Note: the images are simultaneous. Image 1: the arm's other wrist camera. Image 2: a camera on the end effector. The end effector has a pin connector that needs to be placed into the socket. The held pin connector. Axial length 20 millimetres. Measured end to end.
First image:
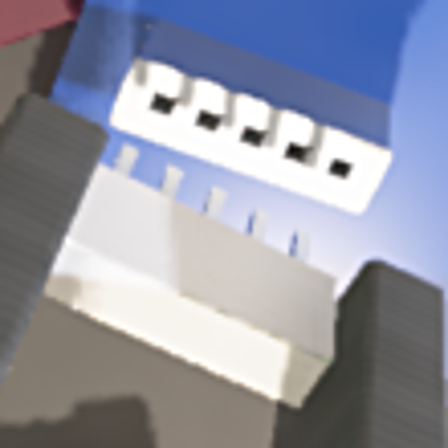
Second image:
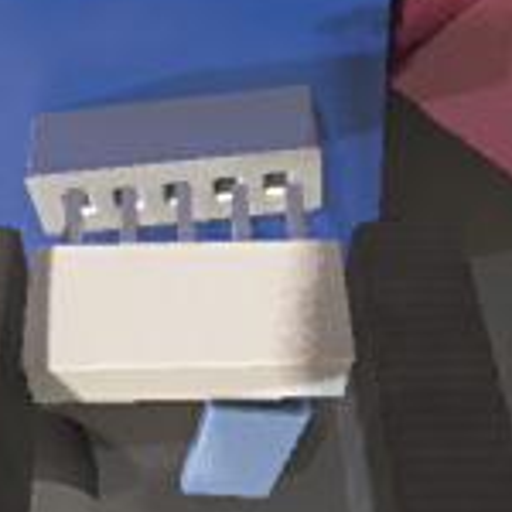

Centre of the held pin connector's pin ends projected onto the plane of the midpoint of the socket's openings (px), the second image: (183, 156)
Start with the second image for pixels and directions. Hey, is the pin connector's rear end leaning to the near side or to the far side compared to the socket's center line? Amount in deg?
Far side, 4°
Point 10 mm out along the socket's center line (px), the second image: (176, 270)
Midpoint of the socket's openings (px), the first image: (251, 137)
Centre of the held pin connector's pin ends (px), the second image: (184, 190)
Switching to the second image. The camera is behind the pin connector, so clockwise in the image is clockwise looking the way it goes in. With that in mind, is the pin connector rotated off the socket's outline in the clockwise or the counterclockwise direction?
It's rotated off in the clockwise direction.
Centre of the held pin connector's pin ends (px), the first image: (216, 195)
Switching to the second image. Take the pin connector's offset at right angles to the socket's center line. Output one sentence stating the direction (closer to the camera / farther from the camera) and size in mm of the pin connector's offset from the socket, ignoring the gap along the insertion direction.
The pin connector is 5.2 mm closer to the camera.
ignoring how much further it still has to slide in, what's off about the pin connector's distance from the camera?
it's too close
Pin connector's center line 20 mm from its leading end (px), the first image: (184, 324)
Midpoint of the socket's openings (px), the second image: (176, 193)
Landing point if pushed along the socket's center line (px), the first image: (222, 169)
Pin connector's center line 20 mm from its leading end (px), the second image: (189, 379)
